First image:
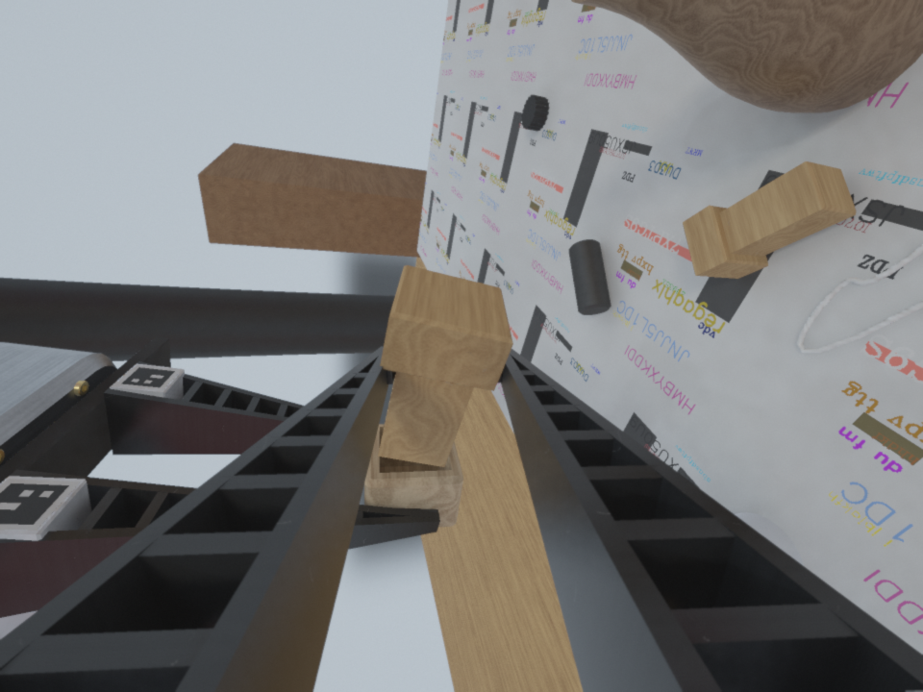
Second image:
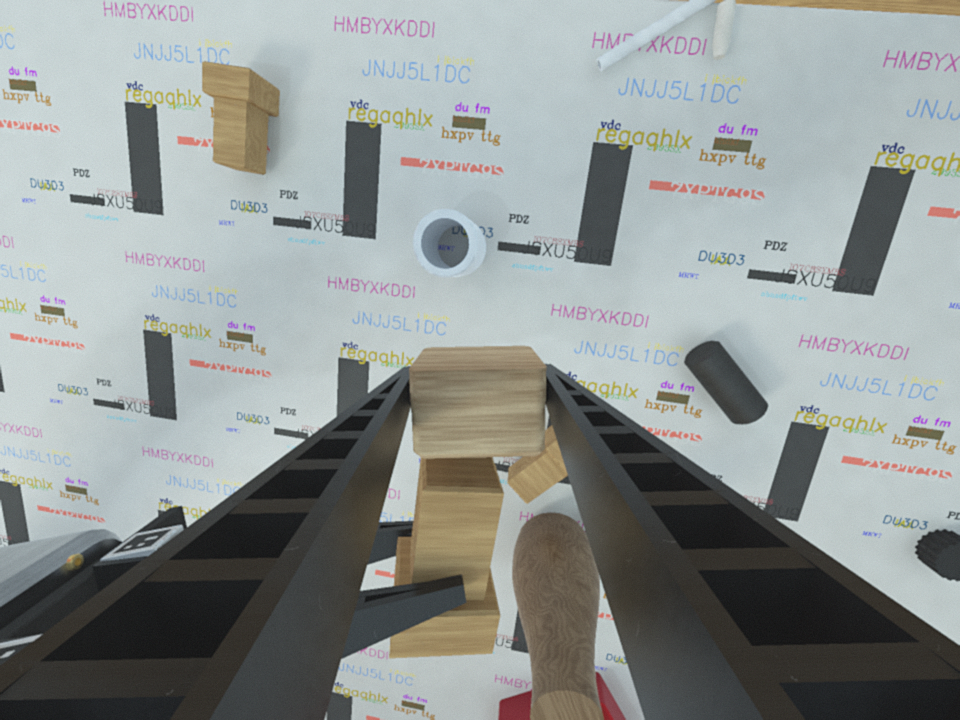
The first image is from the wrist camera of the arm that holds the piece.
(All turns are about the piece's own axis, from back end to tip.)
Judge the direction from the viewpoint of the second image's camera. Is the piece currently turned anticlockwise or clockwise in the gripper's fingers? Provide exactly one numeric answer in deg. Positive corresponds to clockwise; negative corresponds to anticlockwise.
-2
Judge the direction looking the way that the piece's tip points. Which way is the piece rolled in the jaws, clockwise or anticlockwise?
clockwise
